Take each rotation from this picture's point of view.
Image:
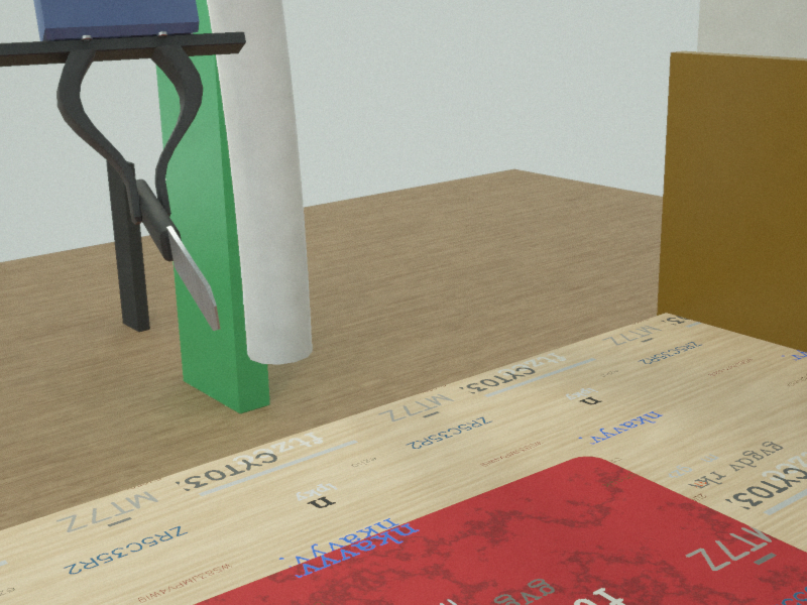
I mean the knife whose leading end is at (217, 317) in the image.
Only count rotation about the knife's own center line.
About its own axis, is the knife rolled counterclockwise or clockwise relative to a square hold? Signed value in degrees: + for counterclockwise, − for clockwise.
7
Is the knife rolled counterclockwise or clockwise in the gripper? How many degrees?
counterclockwise, 7 degrees
